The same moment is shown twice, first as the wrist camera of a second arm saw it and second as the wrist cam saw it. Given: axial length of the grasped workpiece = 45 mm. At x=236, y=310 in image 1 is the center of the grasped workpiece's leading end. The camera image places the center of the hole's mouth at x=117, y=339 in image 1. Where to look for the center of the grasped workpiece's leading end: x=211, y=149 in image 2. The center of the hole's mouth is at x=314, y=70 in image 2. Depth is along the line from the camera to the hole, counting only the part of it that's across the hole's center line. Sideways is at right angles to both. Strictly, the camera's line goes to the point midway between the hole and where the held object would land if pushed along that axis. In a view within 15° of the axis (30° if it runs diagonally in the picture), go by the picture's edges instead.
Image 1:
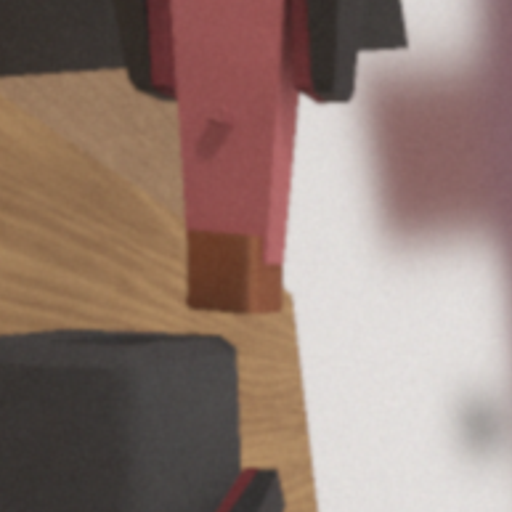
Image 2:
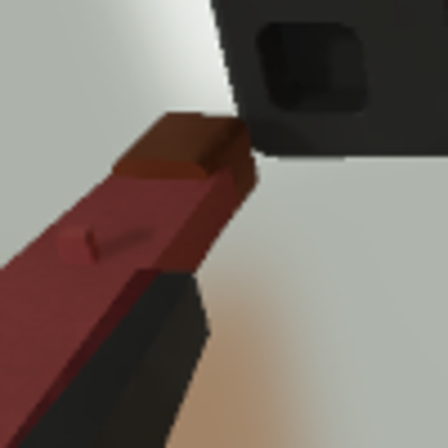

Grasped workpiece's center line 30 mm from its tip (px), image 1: x=240, y=38
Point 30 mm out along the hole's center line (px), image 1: x=97, y=46
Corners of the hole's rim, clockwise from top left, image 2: x=253, y=24, x=357, y=23, x=373, y=114, x=273, y=115
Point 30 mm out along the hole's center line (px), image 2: x=185, y=260
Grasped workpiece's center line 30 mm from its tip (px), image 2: x=24, y=364
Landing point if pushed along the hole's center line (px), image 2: x=224, y=133
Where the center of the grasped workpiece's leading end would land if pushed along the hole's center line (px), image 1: x=237, y=337
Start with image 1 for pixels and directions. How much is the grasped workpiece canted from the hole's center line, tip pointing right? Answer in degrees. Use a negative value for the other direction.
-3
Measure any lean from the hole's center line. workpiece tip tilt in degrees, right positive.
-3
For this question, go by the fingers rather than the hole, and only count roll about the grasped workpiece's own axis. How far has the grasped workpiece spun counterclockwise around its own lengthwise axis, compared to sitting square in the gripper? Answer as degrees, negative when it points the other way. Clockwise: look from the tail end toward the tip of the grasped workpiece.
0
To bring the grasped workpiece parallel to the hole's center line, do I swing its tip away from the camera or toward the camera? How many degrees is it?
Toward, 2°
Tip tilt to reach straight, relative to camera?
2° toward the camera.
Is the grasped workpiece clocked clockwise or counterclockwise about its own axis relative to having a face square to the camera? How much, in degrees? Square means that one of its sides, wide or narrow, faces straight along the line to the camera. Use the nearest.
Clockwise, 29°
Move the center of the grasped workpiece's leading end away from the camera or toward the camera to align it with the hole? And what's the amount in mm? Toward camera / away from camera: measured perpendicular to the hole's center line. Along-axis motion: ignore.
Toward, 0.3 mm
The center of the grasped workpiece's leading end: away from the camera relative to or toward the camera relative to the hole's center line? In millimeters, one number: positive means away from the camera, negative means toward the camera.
+0.3
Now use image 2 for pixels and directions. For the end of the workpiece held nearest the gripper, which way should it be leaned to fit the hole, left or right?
right
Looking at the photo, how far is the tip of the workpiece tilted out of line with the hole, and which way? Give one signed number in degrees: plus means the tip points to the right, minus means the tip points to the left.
3°
